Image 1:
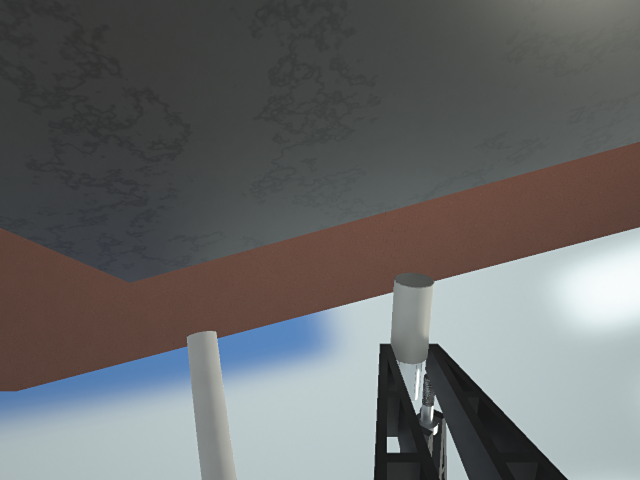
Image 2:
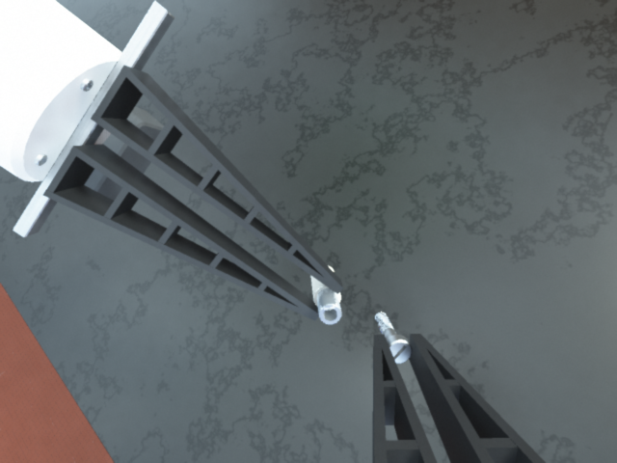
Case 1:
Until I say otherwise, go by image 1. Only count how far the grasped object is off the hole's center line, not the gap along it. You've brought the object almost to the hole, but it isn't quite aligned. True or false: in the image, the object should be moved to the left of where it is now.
True
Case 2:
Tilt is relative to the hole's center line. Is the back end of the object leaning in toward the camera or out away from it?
away
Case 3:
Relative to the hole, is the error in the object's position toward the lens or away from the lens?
Away from the lens
